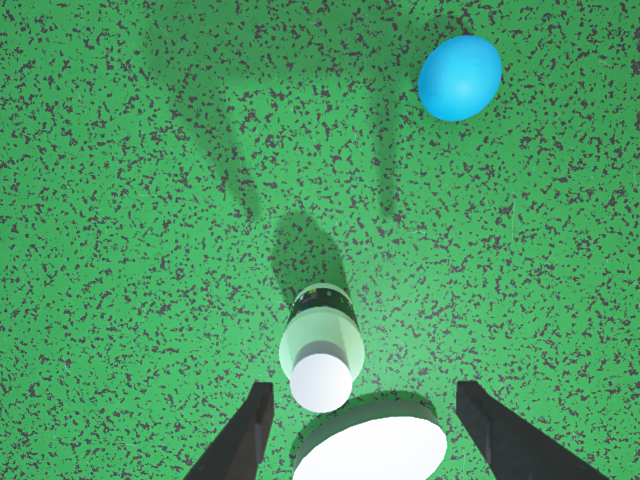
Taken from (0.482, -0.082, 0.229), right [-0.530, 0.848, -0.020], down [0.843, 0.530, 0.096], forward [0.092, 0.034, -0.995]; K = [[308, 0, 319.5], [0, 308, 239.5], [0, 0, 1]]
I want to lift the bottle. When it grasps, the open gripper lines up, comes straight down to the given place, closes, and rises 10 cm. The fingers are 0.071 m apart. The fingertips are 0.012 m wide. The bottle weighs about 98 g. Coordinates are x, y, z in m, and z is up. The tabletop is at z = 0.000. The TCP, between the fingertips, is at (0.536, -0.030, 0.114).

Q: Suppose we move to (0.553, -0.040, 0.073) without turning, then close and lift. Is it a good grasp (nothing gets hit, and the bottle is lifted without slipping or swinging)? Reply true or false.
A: true

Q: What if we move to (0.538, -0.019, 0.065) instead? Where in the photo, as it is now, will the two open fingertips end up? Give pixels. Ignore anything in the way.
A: (303, 358) and (432, 357)

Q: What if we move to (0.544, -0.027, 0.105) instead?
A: (274, 404) and (442, 403)
